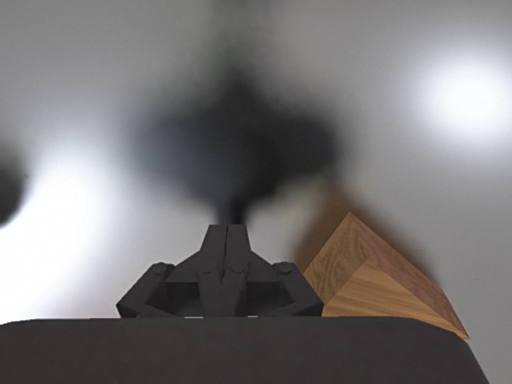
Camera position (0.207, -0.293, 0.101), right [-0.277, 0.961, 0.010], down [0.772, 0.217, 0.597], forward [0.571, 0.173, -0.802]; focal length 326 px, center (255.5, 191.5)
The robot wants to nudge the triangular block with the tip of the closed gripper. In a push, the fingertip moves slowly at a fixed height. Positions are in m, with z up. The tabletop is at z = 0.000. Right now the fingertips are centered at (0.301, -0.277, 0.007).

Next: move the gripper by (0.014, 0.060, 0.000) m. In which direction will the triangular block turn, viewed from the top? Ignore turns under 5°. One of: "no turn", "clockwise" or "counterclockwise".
counterclockwise
